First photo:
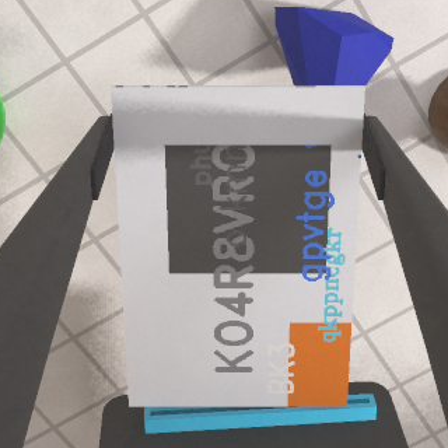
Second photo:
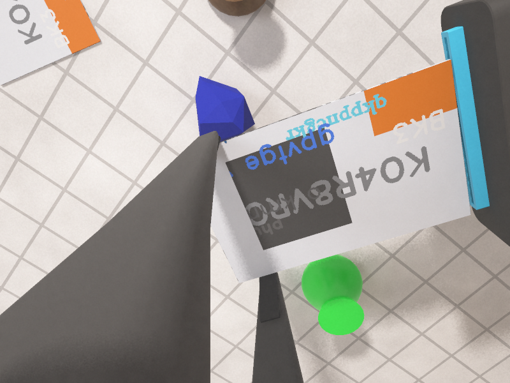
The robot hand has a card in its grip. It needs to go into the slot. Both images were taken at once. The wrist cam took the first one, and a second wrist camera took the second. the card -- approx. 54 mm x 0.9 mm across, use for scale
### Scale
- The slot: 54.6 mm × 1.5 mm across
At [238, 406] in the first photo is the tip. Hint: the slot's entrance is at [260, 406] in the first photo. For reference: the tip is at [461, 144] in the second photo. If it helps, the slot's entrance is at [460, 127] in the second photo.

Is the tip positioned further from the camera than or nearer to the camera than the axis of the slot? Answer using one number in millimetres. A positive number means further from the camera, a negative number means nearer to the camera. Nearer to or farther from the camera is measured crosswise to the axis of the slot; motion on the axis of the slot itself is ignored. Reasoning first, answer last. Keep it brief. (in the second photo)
The second photo: tip at [461, 144], slot at [460, 127]
The first photo: tip at [238, 406], slot at [260, 406]
Let g be the gap along the axis, d the offset away from the second photo's camera, and s the offset downward in the second photo
s ≈ 5.0 mm
In the second photo it looks 1.1 mm out along the axis: 0.93 g + 0.37 d - 0.01 s = 1.1
In the first photo it looks -5.7 mm across the axis (right is positive): -0.48 d - 0.88 s = -5.7
Solving: g = 0.2 mm, d = 2.7 mm
So: 2.7
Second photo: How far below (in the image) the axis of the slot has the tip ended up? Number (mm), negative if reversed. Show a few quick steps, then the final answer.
Tip at [461, 144], slot at [460, 127]
Gap along the axis ≈ 0.2 mm
Pushed straight in, it lands at [462, 143]
Its miss has a component of 16.1 px toward the bottom of the picture
Scale that way ≈ 3.21 px/mm
Offset = 16.1 / 3.21 = 5.0 mm
So: 5.0
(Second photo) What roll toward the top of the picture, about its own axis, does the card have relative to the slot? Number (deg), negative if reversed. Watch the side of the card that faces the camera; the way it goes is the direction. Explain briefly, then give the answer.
Across its tip, its midline runs from [451, 63] to [470, 210]
Matched to the slot, that would run from [448, 63] to [473, 213]
So it's rolled about 4° toward the bottom of the picture
So: -4
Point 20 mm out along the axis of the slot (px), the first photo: [261, 340]
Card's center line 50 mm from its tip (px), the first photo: [238, 231]
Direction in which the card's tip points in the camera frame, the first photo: [0.00, 0.94, 0.33]
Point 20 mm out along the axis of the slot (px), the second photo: [395, 148]
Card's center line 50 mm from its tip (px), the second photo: [309, 193]
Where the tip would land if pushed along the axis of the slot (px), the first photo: [238, 406]
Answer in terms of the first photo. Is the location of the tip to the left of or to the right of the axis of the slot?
Left
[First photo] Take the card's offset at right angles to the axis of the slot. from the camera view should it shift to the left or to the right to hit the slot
to the right
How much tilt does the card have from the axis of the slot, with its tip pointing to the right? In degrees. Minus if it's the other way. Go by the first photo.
0
